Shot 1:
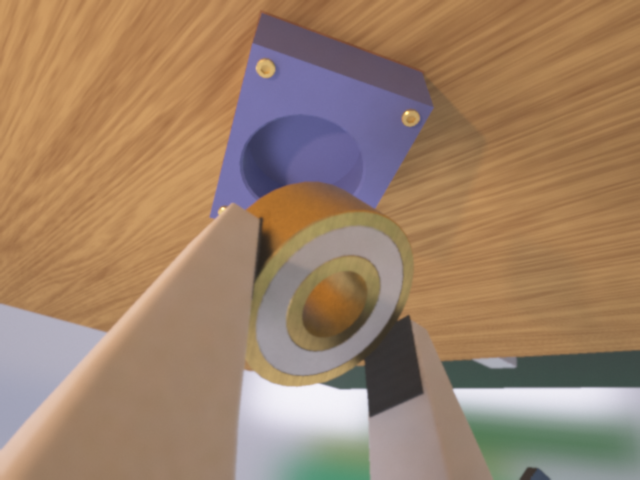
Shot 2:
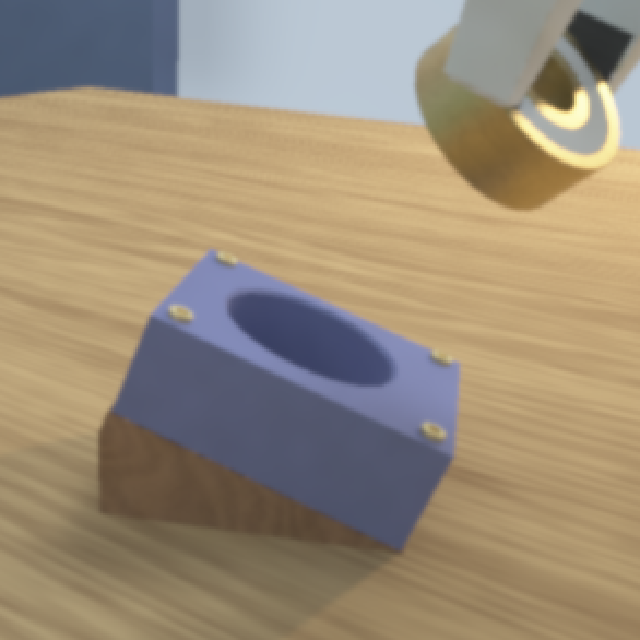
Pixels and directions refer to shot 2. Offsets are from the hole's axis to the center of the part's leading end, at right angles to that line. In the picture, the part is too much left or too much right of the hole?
Too much right
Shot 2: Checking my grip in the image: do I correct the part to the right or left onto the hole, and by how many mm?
Left, 15 mm
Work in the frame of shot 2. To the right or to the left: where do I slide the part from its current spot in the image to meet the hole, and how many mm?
To the left, 15 mm
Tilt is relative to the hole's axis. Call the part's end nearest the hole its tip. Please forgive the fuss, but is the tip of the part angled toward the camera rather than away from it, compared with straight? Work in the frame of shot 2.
No
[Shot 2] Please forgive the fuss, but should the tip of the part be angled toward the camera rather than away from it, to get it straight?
Yes
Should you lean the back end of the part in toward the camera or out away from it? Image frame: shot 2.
away
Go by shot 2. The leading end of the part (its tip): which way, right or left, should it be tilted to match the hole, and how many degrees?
Right, 24°
